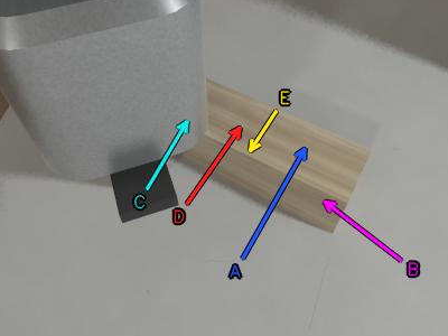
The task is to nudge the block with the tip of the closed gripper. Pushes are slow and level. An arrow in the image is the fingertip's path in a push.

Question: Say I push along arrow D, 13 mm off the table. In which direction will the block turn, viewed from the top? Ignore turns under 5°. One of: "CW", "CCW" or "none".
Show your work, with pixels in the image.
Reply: The push goes from (187, 203) to (239, 128).
In the image, it goes mostly up.
The center of mass is at (262, 150).
The push's line passes left of the center of mass.
Pushing up, left of the center of mass, turns it clockwise.
Answer: CW
